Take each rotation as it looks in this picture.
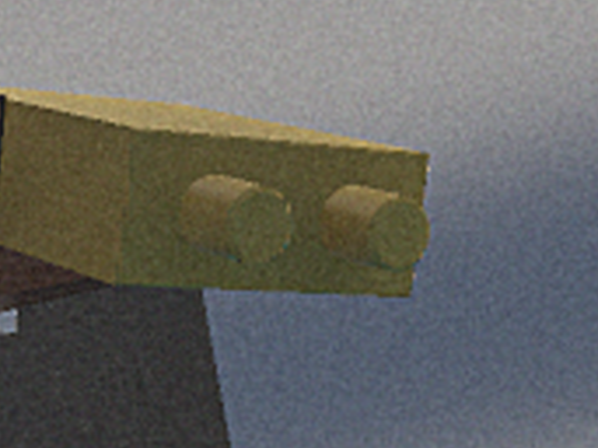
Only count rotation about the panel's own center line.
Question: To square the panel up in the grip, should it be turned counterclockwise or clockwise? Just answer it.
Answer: Clockwise
